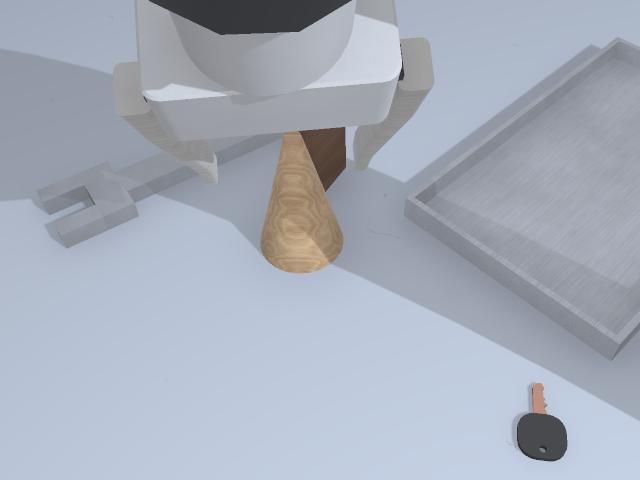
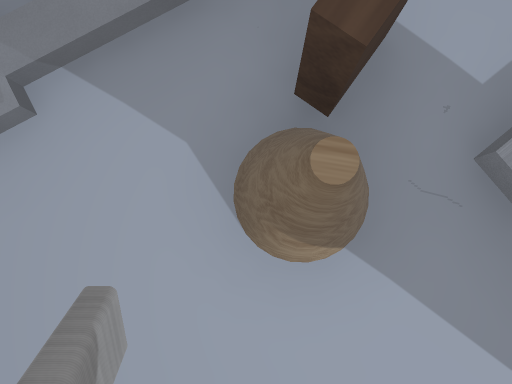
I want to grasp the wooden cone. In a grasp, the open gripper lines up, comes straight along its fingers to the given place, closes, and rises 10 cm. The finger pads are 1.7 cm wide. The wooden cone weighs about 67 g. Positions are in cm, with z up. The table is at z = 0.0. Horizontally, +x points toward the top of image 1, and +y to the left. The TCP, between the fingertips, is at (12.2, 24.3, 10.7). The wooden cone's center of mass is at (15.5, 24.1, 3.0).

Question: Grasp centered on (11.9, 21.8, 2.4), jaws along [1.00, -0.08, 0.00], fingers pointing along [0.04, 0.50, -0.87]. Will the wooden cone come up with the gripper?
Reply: No
